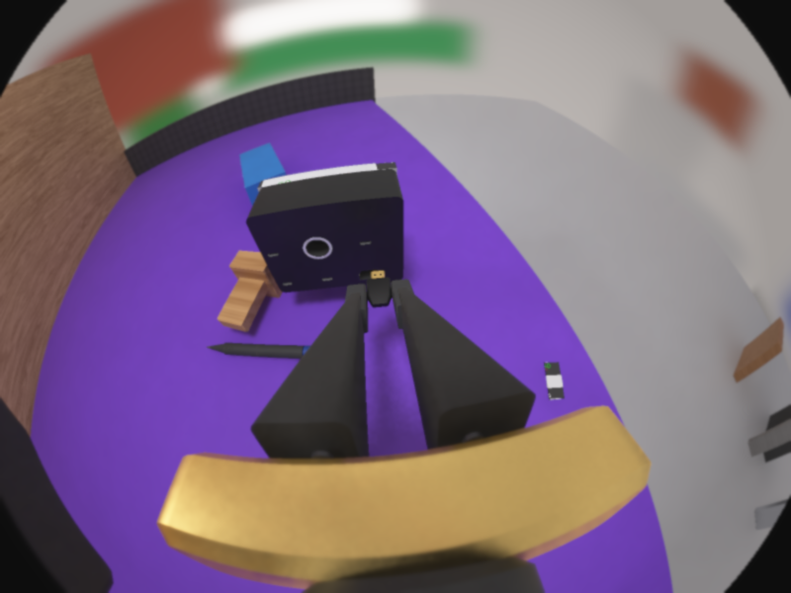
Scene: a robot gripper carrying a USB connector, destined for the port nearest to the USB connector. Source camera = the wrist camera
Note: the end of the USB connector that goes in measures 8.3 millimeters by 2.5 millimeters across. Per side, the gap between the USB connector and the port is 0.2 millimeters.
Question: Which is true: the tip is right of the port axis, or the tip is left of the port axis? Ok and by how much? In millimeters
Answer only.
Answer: 7 mm right

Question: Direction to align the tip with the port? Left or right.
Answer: left

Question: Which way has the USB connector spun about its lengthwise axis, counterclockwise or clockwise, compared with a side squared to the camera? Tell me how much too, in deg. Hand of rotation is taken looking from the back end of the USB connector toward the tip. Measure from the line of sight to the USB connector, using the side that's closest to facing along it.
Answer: Can't tell exactly from this view: probably between 20° clockwise and 8° counterclockwise. A closer look or another angle would help.

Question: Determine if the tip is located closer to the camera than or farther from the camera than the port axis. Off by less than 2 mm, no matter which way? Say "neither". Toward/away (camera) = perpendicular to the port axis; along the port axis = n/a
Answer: closer

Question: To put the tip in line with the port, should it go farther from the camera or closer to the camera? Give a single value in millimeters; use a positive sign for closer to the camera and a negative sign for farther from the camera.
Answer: -4

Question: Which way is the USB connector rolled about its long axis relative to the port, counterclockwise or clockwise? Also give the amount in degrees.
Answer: Unclear from this view: probably between 22° clockwise and 6° counterclockwise. A closer look or another angle would help.

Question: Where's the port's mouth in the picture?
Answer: (365, 242)

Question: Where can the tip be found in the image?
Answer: (377, 272)

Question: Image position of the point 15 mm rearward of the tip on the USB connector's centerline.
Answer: (379, 290)

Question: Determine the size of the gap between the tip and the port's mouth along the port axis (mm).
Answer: 33

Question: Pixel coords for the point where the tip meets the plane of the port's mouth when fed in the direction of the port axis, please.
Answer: (374, 237)
